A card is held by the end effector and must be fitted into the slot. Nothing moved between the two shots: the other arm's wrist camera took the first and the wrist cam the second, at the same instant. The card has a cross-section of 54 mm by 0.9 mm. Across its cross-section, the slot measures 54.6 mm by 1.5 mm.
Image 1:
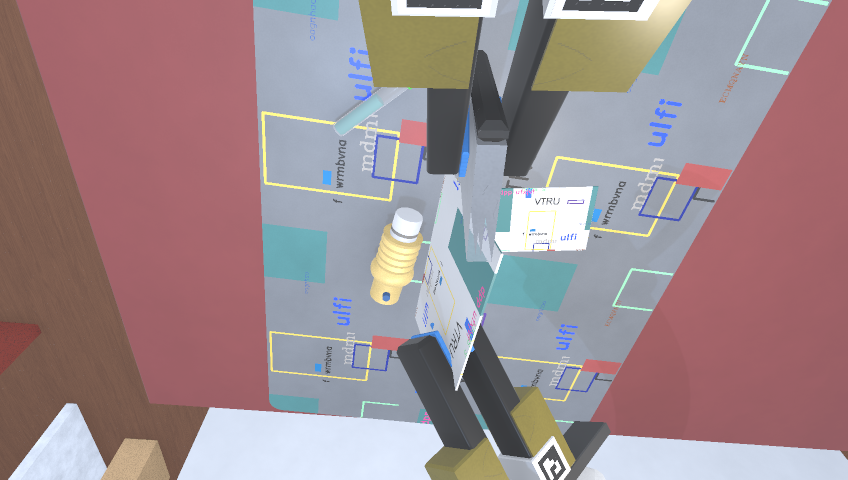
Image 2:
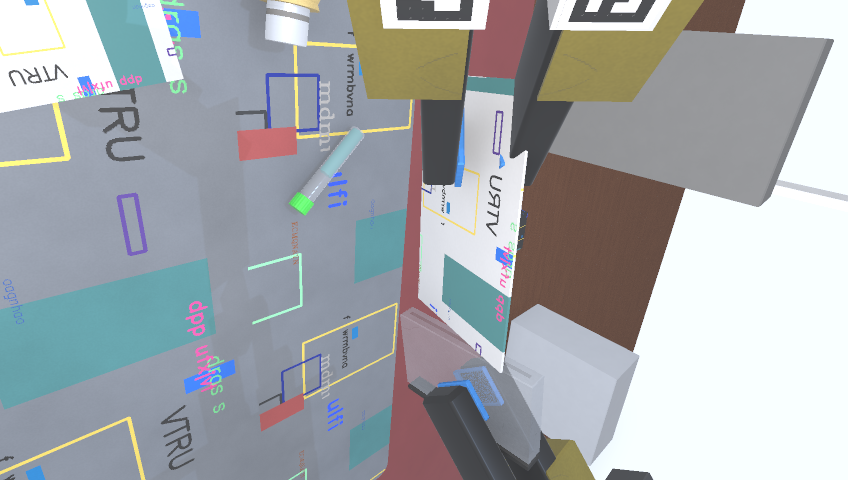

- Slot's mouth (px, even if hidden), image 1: (472, 203)
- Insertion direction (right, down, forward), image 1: [0.01, -0.79, -0.61]

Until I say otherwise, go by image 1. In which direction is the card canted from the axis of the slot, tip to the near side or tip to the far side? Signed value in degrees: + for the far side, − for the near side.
1

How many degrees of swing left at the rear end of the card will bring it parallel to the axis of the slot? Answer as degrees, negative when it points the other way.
-8

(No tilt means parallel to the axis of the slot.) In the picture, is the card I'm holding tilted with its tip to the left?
No
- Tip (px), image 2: (454, 330)
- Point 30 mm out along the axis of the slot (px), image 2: (461, 268)
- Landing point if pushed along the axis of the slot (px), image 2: (455, 336)
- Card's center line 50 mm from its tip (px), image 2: (463, 195)

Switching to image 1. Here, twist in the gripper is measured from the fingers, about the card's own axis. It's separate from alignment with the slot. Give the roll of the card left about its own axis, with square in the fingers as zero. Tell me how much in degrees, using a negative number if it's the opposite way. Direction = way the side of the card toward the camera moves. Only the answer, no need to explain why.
30
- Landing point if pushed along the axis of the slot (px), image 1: (472, 196)
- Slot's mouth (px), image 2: (464, 341)
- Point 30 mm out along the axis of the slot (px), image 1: (466, 271)
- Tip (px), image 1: (471, 203)

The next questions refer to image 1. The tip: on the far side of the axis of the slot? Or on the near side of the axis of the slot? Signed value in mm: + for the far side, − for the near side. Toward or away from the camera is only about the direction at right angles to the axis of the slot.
4.3

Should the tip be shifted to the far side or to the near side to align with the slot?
Near side
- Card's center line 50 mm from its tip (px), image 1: (444, 305)
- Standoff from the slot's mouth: 2.7 mm

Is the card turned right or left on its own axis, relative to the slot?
Right
